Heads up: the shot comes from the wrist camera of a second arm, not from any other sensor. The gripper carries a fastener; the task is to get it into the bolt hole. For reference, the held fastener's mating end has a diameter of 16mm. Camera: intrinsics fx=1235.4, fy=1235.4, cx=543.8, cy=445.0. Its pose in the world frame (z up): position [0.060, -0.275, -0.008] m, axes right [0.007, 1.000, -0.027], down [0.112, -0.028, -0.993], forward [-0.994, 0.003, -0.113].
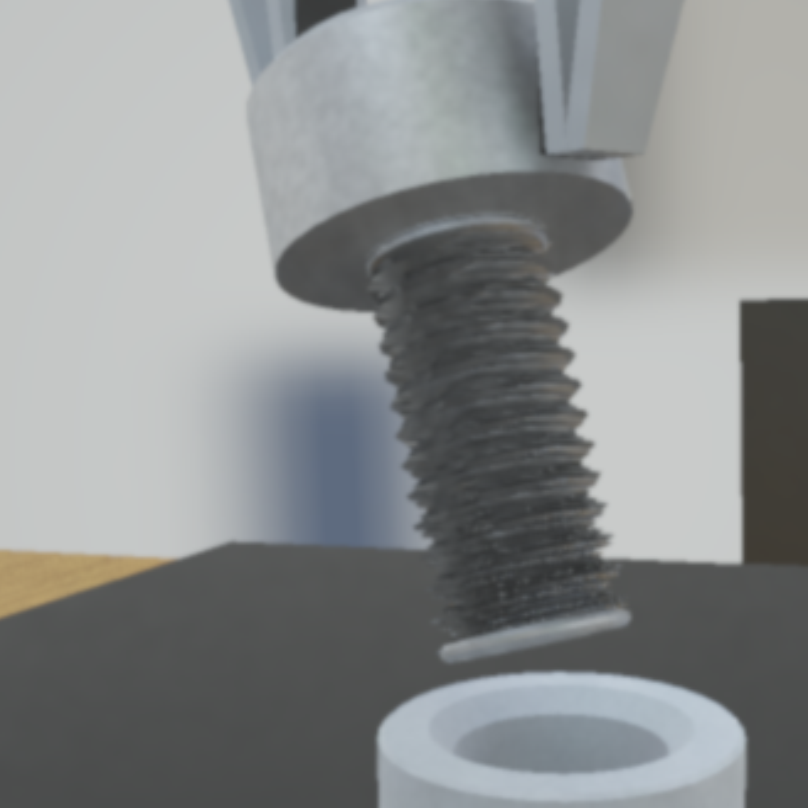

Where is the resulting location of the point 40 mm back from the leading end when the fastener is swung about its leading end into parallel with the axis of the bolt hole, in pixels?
(536, 128)

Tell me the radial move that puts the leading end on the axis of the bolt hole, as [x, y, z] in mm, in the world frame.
[-0.5, 1.9, -0.1]

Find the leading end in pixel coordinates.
(537, 643)

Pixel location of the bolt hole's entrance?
(561, 724)

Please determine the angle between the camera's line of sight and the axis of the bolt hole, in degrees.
71 deg

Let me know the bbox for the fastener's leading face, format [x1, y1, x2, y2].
[447, 624, 625, 662]

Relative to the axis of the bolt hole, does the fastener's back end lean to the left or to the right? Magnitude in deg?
Left, 12 deg

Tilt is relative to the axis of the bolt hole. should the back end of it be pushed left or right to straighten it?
right

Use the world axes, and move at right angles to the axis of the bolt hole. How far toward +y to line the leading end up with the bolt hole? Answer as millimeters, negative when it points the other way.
1.9

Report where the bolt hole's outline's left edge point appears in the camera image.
(453, 724)

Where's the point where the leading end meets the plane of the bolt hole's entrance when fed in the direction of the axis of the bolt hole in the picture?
(537, 726)

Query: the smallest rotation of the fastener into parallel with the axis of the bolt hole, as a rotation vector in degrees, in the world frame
[-12, 16, 0]

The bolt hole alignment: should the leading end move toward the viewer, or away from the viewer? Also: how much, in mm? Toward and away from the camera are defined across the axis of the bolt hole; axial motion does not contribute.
Away, 0.5 mm

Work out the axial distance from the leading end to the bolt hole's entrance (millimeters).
6.8 mm

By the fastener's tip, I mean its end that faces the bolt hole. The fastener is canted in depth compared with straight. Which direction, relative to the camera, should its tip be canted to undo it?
Away from the camera

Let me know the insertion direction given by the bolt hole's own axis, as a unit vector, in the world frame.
[0.00, -0.03, -1.00]

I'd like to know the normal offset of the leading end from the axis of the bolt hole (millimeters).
2.0 mm
